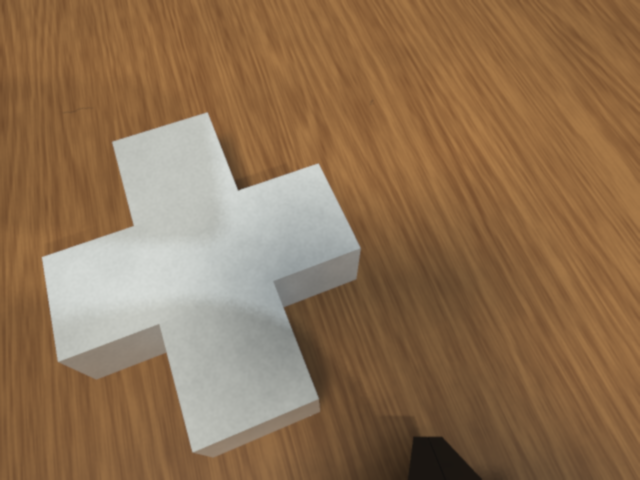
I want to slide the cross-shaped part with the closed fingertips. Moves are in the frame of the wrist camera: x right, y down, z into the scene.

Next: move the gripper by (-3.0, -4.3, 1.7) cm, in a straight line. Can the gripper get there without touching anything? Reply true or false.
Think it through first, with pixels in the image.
Path of the gripper's tip: (425, 456) to (297, 262)
Height above the table: 0.4 cm to 0.9 cm
After 3.1 cm, a finger hits the cross-shaped part at (317, 398).
Answer: false
